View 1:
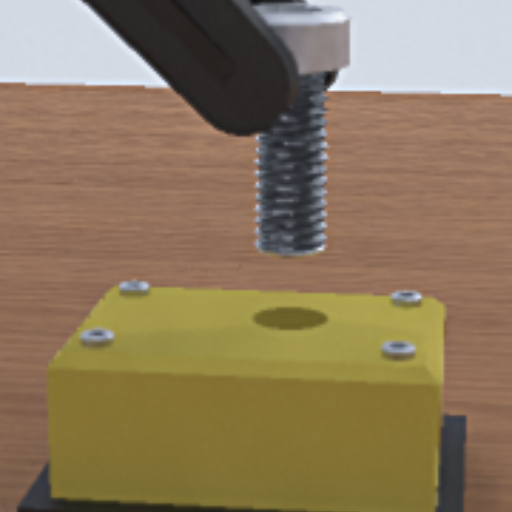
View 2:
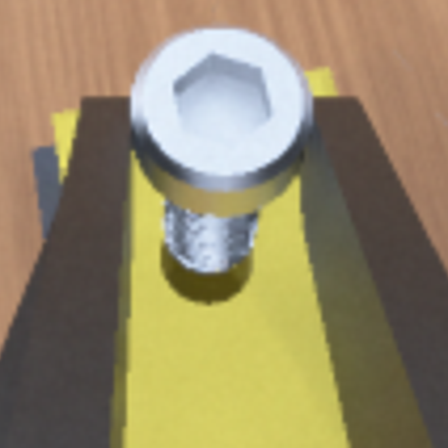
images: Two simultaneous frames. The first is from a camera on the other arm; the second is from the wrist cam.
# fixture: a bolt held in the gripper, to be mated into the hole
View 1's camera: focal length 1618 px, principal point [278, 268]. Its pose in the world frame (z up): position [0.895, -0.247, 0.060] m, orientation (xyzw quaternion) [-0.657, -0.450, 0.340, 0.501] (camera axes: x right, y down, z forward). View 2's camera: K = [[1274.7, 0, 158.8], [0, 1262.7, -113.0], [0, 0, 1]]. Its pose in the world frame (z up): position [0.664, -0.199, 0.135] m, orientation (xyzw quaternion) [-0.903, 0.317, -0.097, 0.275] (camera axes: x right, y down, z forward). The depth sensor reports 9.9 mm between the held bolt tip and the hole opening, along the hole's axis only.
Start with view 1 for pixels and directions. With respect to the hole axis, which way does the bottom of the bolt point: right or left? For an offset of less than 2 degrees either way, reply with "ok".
ok
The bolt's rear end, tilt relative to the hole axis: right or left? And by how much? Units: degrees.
0 degrees
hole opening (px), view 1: [290, 318]
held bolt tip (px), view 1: [290, 249]
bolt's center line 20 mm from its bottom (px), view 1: [291, 104]
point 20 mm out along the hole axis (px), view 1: [291, 177]
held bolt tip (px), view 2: [209, 227]
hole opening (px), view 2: [206, 257]
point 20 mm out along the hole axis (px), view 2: [213, 193]
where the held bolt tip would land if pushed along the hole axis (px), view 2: [206, 257]
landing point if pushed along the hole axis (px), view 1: [290, 318]
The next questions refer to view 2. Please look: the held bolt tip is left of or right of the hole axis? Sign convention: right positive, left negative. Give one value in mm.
0.0
